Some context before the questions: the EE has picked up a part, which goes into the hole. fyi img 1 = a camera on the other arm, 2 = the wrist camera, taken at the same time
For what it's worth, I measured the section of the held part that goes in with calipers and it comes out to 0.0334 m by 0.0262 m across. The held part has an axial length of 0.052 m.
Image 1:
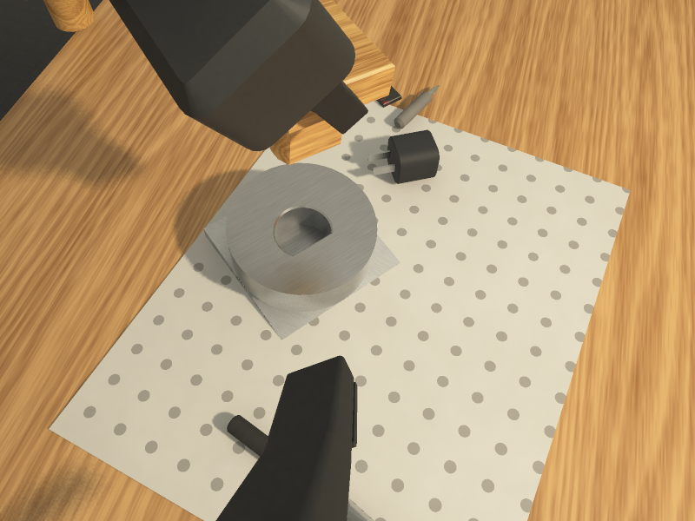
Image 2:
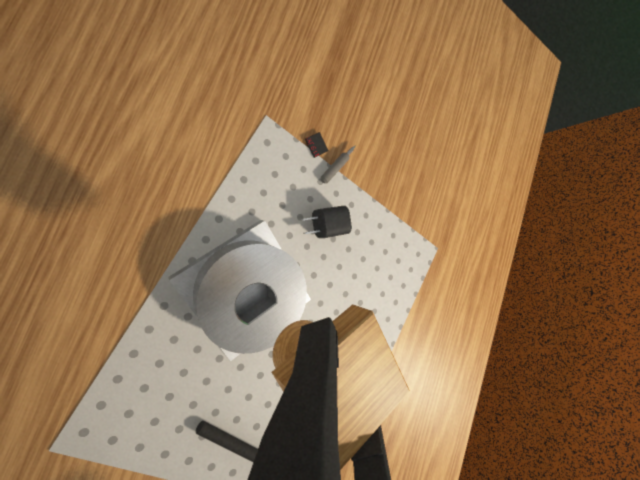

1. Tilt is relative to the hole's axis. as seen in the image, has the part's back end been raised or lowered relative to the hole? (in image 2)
it's been raised.
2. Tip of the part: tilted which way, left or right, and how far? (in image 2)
3° to the left
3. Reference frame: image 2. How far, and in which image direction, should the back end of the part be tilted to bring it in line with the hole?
3° to the left
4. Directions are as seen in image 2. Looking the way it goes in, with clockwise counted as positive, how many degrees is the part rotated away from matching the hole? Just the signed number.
+3
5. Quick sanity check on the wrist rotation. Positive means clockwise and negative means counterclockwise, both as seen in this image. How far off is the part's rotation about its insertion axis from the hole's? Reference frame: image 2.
3°
